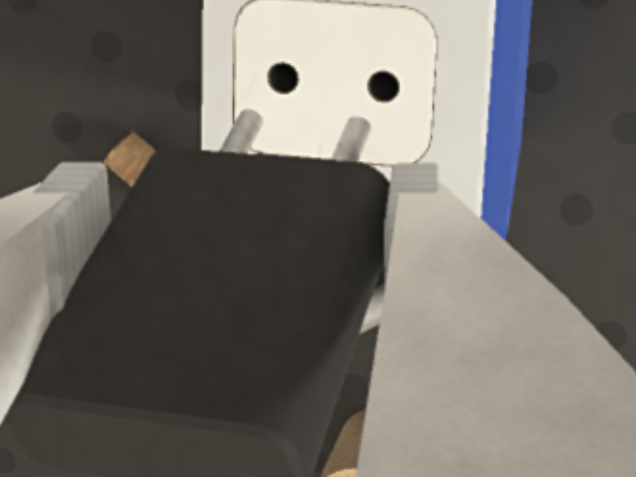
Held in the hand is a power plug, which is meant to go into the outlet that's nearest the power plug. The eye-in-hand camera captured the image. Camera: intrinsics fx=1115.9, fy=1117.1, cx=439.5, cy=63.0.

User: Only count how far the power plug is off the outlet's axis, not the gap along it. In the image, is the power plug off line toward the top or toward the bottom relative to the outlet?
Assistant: Toward the bottom

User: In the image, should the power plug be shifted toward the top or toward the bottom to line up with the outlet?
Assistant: Toward the top

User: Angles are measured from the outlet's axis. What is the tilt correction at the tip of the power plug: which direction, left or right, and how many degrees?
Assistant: Left, 6°

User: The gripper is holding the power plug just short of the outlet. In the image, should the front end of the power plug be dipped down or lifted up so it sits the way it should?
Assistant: down

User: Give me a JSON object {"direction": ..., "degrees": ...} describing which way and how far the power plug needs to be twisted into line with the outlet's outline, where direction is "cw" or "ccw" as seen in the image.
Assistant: {"direction": "cw", "degrees": 5}

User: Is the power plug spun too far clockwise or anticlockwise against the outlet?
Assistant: anticlockwise
